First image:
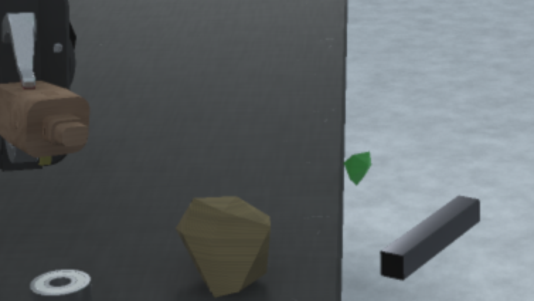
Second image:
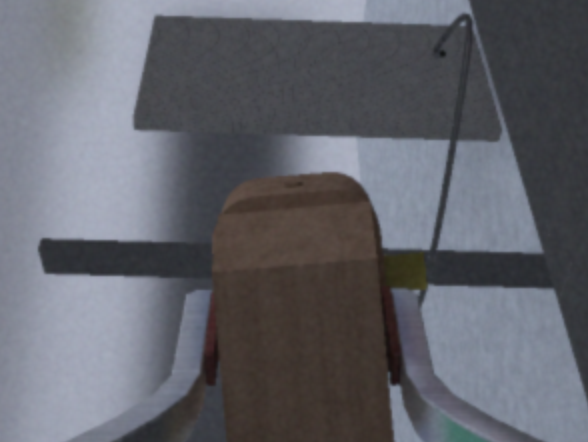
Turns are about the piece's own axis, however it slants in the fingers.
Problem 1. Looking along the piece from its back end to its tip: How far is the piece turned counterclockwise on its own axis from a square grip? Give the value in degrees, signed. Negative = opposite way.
+5
